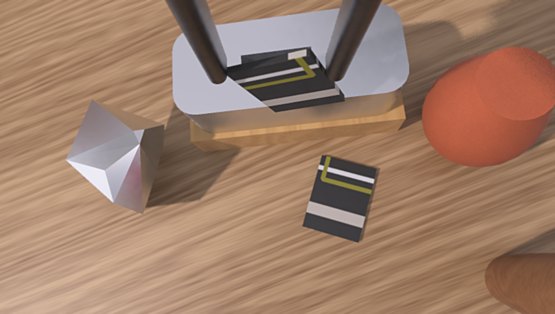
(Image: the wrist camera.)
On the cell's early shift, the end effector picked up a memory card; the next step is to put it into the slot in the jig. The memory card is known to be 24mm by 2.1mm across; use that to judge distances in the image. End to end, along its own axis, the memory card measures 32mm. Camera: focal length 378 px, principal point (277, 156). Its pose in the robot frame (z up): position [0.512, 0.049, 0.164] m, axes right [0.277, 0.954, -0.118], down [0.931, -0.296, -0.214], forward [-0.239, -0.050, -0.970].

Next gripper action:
Tilt the memory card's tail end 17° to the right and 4° toward the viewer, pivoting on its bottom. Roll it 4° anticlockwise, as seen from its tail end. Move the memory card 7.7 mm to the left and 21.9 mm away from the viewer. Then slide it straight in.
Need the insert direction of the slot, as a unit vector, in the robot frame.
[0.00, 0.00, -1.00]
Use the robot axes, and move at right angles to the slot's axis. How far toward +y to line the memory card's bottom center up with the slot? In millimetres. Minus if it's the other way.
-5.2
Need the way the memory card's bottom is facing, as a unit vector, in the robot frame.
[0.10, 0.29, -0.95]
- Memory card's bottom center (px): (308, 104)
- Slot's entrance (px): (276, 55)
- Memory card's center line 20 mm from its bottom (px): (284, 80)
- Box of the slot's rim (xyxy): [240, 46, 312, 63]
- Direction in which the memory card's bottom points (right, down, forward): [0.42, 0.22, 0.88]
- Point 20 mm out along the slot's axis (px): (267, 23)
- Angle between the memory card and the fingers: 25°
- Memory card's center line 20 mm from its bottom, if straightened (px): (306, 79)
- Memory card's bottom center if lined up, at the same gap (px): (274, 49)
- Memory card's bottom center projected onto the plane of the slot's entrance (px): (309, 108)
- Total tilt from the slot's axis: 18°
